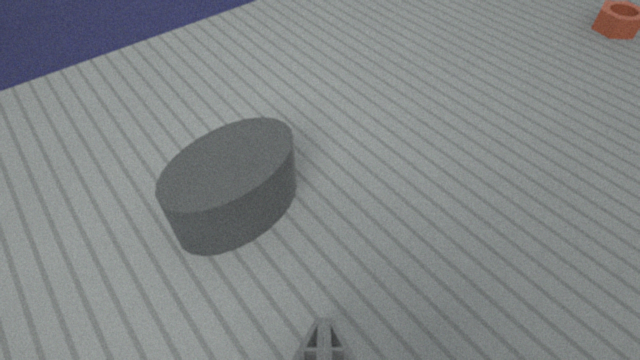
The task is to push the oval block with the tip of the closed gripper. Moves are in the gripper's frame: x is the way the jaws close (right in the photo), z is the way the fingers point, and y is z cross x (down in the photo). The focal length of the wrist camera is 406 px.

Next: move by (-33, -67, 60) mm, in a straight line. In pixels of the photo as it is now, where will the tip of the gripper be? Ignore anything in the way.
(253, 140)

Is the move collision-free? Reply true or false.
false
